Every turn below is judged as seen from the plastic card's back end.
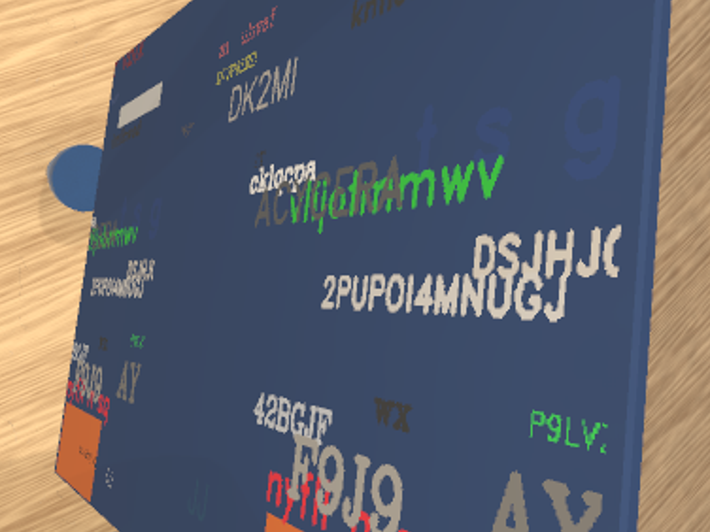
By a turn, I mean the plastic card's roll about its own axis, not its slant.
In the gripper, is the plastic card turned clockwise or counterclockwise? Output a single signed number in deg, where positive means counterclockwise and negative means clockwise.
-10
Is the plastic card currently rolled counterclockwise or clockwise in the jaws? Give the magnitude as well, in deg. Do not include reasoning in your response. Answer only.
Clockwise, 10°
